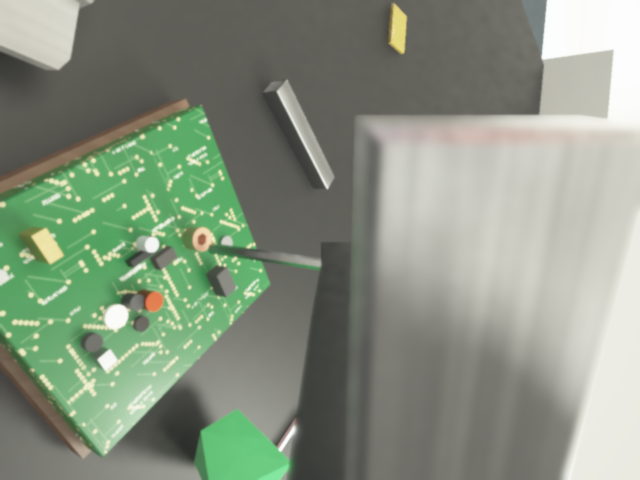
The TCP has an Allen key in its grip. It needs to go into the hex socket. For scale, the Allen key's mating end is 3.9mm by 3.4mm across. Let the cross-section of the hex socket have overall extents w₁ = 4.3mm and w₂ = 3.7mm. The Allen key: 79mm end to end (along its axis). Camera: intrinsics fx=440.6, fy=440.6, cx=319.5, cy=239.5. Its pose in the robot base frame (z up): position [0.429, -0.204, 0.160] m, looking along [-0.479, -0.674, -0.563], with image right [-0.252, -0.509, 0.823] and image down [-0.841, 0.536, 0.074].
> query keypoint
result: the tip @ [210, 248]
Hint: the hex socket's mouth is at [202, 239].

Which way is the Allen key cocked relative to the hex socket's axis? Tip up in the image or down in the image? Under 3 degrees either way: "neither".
neither
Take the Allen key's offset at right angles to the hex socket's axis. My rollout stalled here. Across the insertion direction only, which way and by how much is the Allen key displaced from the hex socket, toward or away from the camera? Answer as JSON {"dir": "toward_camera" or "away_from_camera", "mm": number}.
{"dir": "away_from_camera", "mm": 1.8}
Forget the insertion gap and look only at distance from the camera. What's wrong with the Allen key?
Too far from the camera.
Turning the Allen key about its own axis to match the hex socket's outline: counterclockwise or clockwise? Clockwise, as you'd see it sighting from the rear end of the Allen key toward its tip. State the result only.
Counterclockwise
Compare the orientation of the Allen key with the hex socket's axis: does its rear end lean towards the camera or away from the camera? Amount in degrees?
15.5 degrees away
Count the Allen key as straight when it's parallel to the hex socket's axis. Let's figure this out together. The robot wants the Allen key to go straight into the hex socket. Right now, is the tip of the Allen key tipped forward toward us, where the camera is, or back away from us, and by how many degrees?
Forward toward us, 15.5 degrees.
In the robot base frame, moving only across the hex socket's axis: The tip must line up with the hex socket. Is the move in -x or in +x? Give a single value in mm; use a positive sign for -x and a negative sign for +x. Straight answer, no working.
-3.2
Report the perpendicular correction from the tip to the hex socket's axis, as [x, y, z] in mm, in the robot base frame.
[3.2, -0.2, 0.0]
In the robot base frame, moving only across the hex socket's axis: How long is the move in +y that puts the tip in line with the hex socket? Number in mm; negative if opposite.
-0.2
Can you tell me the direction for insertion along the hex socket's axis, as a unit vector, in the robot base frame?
[0.00, 0.00, -1.00]
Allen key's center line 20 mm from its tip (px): [261, 255]
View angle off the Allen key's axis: 57.5 degrees
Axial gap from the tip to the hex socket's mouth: 2.5 mm
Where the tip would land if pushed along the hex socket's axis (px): [205, 247]
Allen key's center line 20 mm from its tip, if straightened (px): [252, 253]
